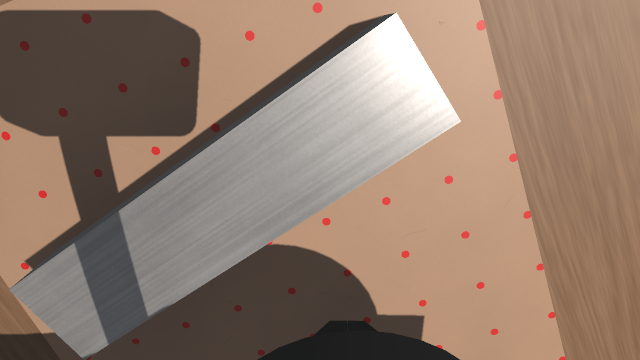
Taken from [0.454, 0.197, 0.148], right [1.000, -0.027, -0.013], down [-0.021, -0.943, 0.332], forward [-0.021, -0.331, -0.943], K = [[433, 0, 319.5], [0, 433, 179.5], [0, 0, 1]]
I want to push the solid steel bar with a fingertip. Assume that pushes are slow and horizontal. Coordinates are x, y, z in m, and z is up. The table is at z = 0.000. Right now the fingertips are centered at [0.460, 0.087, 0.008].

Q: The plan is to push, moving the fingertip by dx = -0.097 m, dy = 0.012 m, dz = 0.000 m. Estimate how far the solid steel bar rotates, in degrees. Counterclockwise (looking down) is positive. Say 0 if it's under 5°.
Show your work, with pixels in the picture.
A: The push goes from [347, 324] to [96, 301].
In the picture, it goes mostly left.
The center of mass is at [226, 196]. Projected to the push's height, it's at [229, 191].
The push's line passes below the center of mass.
Pushing left, below the center of mass, turns it clockwise.
Answer: -12
